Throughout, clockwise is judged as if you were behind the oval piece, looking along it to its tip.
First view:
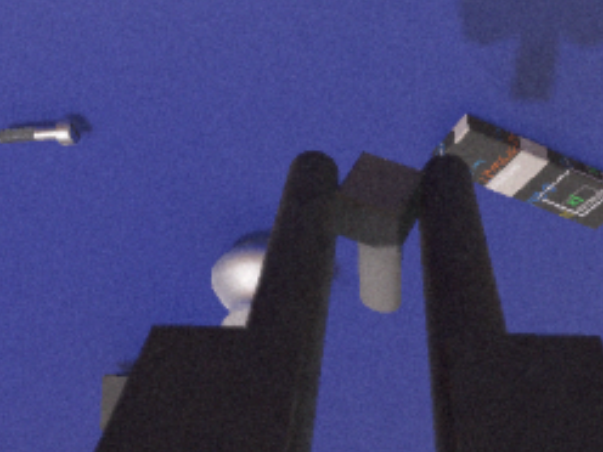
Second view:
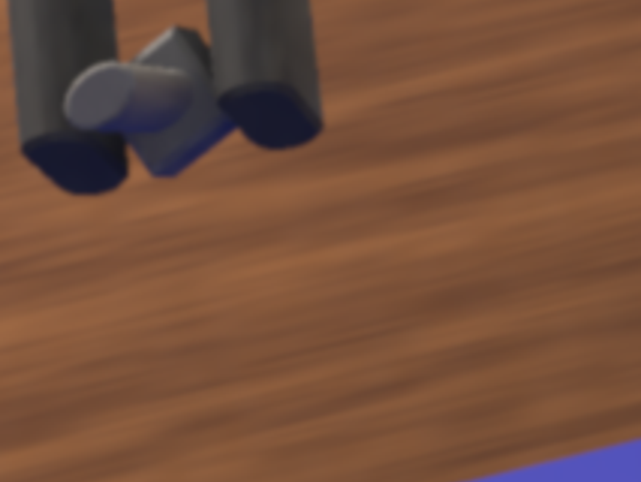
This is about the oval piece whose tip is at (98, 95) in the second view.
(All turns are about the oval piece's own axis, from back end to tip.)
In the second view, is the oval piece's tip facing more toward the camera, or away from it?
Toward

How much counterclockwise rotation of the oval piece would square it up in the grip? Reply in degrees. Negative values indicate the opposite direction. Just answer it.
24

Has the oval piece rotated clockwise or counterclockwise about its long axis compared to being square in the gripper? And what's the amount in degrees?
24 deg clockwise
